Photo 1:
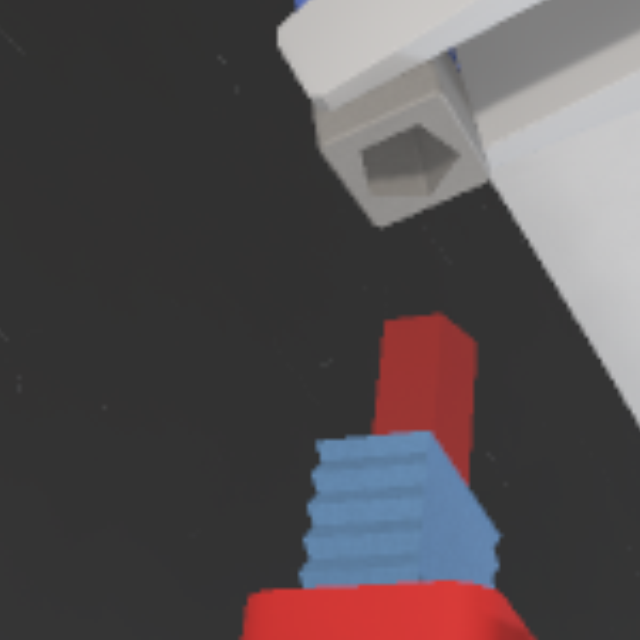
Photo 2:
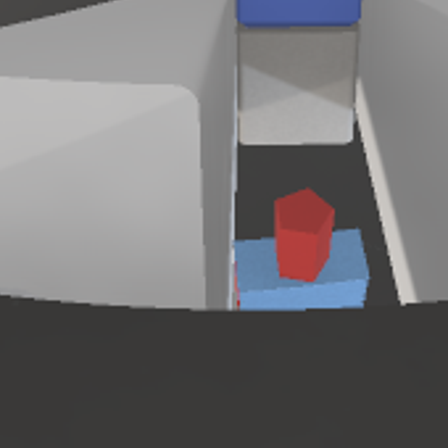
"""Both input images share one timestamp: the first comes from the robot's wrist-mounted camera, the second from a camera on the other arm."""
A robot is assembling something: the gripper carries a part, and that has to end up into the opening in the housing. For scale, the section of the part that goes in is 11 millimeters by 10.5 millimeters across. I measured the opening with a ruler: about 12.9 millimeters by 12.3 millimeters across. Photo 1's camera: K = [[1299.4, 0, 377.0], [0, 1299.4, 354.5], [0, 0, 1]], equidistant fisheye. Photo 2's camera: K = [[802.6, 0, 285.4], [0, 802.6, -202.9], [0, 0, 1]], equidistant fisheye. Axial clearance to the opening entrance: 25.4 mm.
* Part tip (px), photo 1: (426, 338)
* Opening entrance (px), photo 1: (408, 164)
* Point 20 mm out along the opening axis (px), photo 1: (434, 281)
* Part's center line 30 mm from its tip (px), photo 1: (406, 581)
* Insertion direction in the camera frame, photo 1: [-0.14, -0.77, 0.62]
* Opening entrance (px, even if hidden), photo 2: (293, 113)
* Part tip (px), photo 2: (303, 211)
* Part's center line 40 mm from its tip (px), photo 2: (298, 301)
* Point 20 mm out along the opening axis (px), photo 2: (291, 202)
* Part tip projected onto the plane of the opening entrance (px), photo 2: (307, 102)
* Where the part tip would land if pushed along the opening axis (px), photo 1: (393, 186)
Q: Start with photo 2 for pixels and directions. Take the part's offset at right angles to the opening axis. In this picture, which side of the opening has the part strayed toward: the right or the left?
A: It has strayed toward the right.
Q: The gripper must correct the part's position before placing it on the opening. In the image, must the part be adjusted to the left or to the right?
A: To the left
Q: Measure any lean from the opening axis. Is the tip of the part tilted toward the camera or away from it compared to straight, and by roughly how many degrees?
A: Toward the camera, 15°
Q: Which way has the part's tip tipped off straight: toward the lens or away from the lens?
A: Toward the lens, by 15°.
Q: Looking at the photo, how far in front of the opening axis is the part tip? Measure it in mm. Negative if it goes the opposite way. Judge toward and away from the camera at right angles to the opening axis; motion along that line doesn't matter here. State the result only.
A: -3
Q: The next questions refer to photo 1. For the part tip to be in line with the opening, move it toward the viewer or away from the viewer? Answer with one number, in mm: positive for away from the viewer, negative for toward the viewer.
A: -3
